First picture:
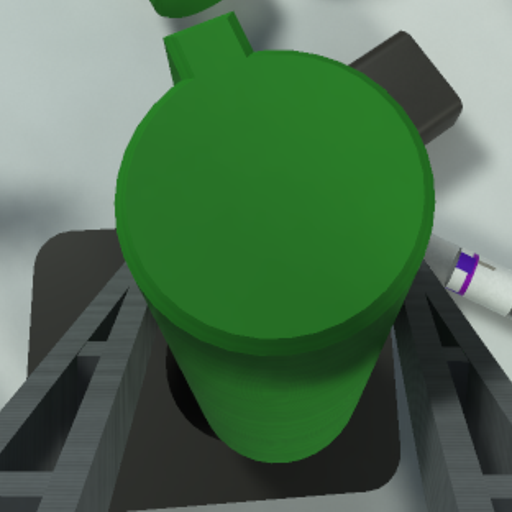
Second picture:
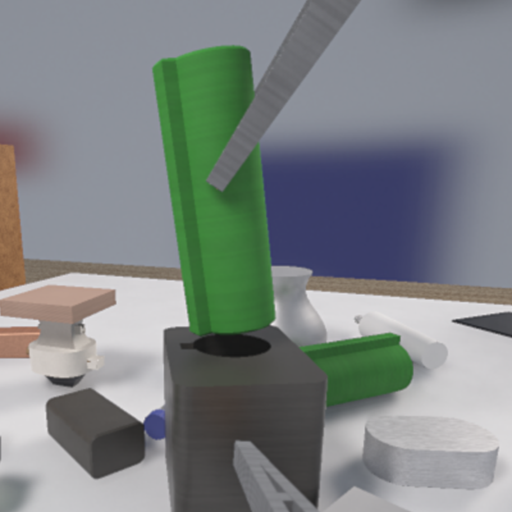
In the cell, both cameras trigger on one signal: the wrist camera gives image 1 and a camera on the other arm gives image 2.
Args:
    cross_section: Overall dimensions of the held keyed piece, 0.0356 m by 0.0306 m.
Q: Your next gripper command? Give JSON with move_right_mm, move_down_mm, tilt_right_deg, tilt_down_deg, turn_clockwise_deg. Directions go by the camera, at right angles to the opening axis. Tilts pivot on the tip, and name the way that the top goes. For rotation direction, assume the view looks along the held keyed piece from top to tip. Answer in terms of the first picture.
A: {"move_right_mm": -6.7, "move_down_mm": -3.4, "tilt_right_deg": 0, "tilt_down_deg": 8, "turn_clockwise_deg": 22}
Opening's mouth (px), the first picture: (246, 356)
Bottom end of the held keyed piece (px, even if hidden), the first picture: (279, 373)
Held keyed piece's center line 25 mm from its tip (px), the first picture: (279, 346)
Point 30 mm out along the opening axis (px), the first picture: (239, 346)
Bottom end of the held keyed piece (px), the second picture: (238, 323)
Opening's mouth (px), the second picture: (231, 344)
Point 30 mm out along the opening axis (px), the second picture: (232, 270)
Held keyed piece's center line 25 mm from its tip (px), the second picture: (231, 263)
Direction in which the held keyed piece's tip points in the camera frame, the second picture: [0.15, 0.96, 0.25]
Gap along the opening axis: 7 mm
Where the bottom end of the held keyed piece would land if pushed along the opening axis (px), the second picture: (237, 339)
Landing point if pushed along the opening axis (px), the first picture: (279, 375)
